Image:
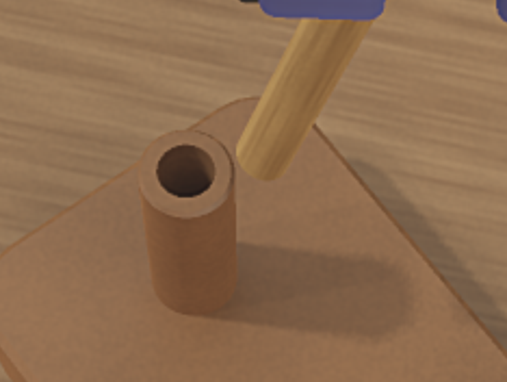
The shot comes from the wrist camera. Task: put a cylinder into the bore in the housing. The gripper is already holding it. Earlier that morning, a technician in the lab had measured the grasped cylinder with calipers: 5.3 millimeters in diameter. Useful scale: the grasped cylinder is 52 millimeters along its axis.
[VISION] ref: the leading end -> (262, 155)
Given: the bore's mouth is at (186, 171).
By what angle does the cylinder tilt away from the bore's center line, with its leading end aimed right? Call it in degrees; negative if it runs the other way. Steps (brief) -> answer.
Leading end at (262, 155)
10 mm back along its center line: (295, 95)
If it were straight, that would be at (263, 95)
The difference has a component of 32.4 px right
At about 11.2 px/mm, that's 32.4 / 11.2 = 2.9 mm
Its tail end leans asin(2.9 / 10) = 17° that way, so its leading end points left
Answer: -17
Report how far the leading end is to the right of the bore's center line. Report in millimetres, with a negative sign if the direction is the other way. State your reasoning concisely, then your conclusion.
Leading end at (262, 155), bore at (186, 171)
Gap along the axis ≈ 2.9 mm
Pushed straight in, it lands at (262, 172)
Its miss has a component of 76.4 px right
Scale that way ≈ 10.32 px/mm
Offset = 76.4 / 10.32 = 7.4 mm
Answer: +7.4
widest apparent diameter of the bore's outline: 59 px
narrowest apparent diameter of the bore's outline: 53 px
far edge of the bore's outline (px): (185, 144)
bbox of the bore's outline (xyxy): [156, 144, 215, 198]
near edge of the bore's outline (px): (186, 197)
